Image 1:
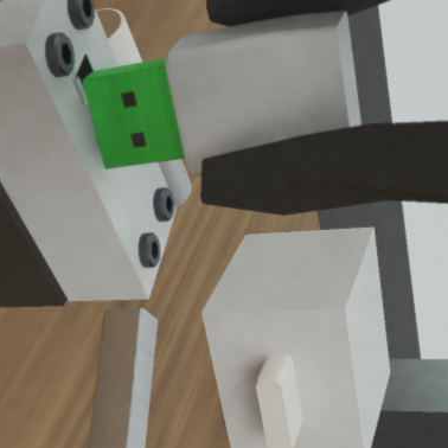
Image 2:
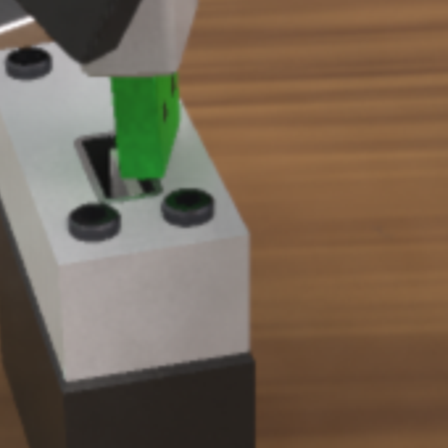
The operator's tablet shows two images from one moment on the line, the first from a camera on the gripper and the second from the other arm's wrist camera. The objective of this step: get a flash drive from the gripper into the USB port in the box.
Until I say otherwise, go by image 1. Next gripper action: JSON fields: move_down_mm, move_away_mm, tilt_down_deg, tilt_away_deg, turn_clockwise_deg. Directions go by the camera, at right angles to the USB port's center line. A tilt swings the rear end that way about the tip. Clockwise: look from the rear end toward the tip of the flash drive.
{"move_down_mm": -2.2, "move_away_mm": 2.8, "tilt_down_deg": 2, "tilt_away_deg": -3, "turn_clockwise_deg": -22}
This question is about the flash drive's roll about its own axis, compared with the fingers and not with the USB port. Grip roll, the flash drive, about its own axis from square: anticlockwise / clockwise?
Anticlockwise
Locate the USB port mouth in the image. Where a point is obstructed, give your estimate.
[97, 103]
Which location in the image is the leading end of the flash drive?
[98, 120]
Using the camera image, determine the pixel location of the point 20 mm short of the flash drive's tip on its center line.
[248, 96]
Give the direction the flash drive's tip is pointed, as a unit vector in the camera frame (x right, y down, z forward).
[-0.90, 0.04, 0.43]
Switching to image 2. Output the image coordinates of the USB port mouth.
[117, 166]
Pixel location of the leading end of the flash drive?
[151, 149]
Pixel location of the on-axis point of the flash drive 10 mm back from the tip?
[142, 58]
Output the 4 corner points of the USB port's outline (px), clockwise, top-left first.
[80, 140], [128, 133], [156, 192], [105, 200]
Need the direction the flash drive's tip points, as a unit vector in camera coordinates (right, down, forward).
[0.13, 0.74, 0.66]
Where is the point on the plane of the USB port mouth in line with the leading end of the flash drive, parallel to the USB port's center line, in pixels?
[151, 160]
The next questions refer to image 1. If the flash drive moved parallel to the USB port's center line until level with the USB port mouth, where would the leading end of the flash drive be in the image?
[90, 121]
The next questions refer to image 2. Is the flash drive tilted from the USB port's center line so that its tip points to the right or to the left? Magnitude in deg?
3 deg right
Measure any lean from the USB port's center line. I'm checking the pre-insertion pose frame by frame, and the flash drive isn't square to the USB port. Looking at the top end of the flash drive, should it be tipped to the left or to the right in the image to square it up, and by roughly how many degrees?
To the right, about 3°
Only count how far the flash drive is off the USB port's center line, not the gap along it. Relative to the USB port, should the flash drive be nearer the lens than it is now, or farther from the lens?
Nearer
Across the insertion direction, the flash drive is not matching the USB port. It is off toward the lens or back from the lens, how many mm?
Back from the lens, 0.8 mm.
